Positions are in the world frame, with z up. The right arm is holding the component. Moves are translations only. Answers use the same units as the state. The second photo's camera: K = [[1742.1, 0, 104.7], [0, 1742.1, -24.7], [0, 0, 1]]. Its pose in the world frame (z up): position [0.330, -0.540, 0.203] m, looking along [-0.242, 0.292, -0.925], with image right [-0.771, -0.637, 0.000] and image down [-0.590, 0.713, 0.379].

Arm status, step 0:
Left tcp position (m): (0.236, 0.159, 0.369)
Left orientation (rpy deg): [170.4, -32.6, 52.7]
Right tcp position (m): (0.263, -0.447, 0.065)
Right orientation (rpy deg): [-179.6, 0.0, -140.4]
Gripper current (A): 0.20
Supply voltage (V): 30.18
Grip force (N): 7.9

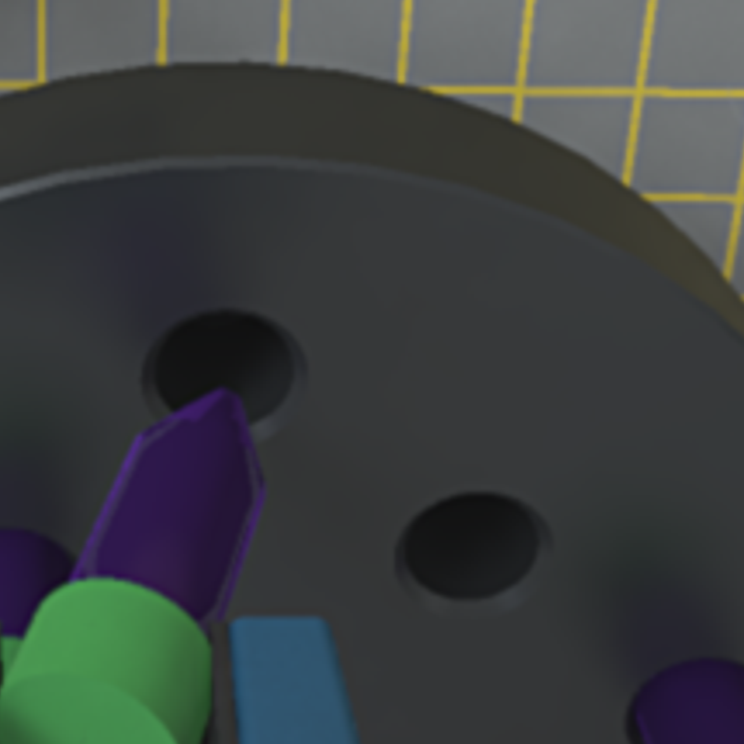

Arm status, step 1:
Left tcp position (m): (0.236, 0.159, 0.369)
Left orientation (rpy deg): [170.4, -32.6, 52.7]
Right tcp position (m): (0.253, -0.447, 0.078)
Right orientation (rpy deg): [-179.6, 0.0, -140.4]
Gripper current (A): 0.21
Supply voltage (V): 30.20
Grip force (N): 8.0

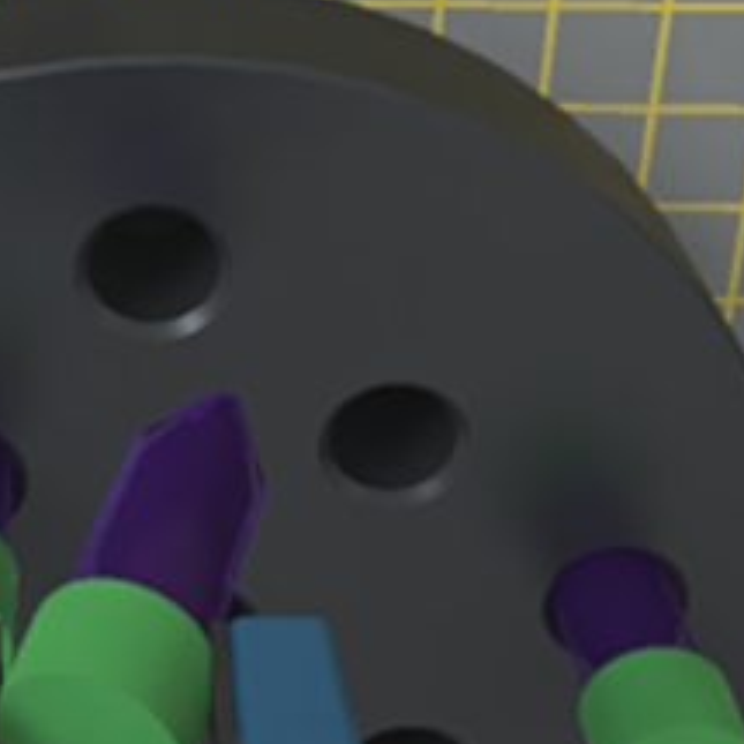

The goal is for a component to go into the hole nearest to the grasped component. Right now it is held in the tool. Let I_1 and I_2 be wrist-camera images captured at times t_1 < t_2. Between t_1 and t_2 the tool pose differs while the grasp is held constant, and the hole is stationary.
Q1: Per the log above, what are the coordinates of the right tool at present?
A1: (0.253, -0.447, 0.078)

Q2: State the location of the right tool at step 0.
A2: (0.263, -0.447, 0.065)
